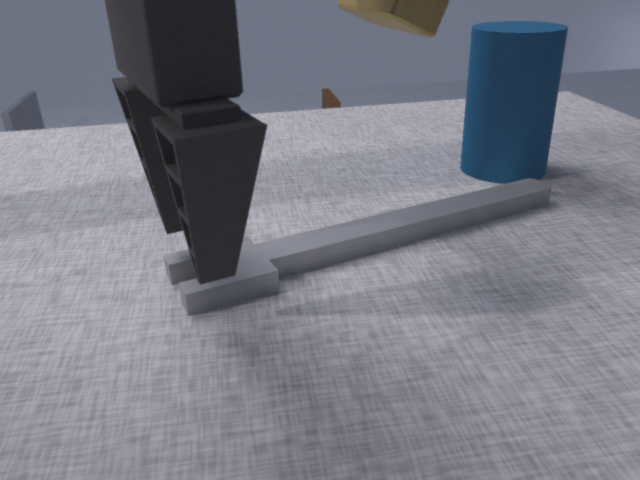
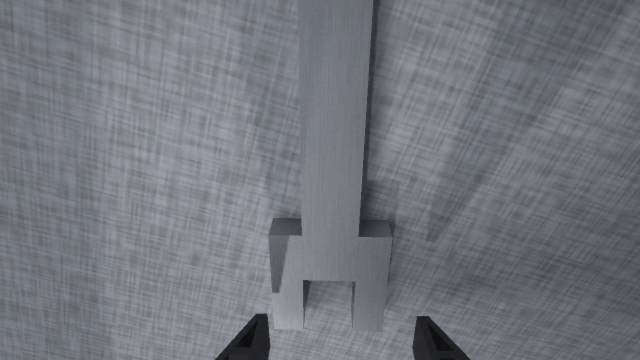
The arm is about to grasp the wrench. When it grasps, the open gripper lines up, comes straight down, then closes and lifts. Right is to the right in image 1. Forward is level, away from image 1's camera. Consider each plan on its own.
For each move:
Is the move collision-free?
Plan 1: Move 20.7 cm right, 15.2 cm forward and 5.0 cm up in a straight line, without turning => No
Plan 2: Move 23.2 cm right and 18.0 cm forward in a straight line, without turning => No
